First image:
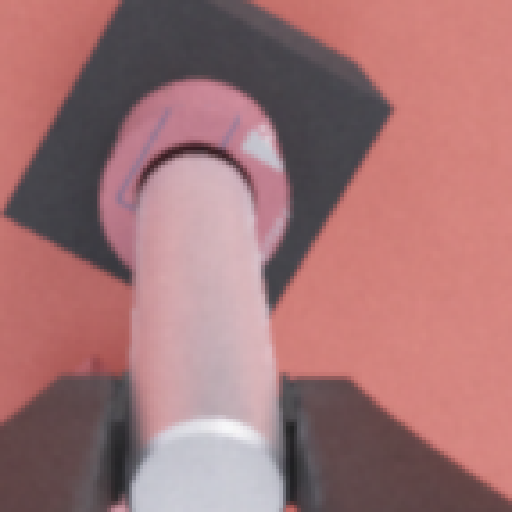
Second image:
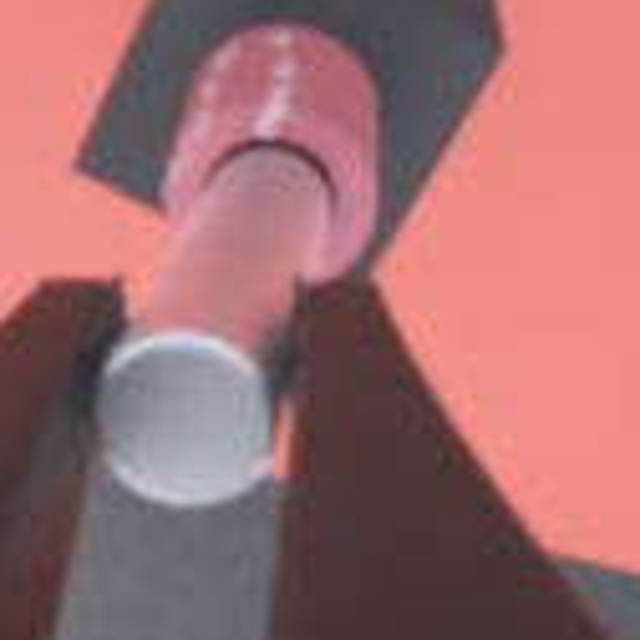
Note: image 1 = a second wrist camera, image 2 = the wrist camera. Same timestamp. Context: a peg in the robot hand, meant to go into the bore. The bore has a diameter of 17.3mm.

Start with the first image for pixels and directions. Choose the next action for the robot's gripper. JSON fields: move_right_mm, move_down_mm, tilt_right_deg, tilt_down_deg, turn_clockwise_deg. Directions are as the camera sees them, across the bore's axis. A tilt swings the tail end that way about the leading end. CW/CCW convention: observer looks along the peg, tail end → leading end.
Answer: {"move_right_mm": -0.1, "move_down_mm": 0.1, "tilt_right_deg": -2, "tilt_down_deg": -10, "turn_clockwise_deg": 0}
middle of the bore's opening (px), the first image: (194, 202)
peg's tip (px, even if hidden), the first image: (195, 205)
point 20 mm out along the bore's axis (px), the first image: (193, 236)
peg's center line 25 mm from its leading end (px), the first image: (198, 285)
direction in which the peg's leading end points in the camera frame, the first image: [-0.05, -0.35, 0.94]
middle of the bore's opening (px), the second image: (270, 200)
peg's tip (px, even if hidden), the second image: (268, 209)
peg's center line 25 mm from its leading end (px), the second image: (244, 267)
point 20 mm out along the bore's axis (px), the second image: (258, 272)
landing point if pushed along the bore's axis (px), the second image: (269, 200)
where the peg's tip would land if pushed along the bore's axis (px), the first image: (195, 201)
